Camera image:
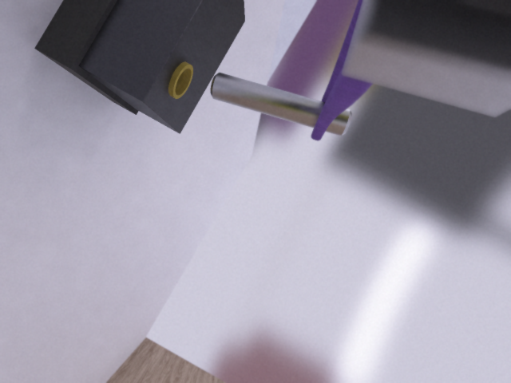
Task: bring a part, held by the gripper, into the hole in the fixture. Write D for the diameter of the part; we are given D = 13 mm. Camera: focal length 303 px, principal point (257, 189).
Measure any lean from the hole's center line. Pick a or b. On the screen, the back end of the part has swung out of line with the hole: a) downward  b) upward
b
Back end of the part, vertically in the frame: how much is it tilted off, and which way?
13°, up
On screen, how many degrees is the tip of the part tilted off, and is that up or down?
13°, down
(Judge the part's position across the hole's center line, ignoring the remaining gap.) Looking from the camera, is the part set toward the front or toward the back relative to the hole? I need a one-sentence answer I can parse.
It is set toward the back.
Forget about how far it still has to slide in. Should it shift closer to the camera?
Yes
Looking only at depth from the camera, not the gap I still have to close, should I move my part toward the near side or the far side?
Toward the near side.
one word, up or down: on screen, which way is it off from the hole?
up
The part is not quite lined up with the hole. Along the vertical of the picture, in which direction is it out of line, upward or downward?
Upward
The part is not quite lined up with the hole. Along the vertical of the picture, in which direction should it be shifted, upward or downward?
Downward
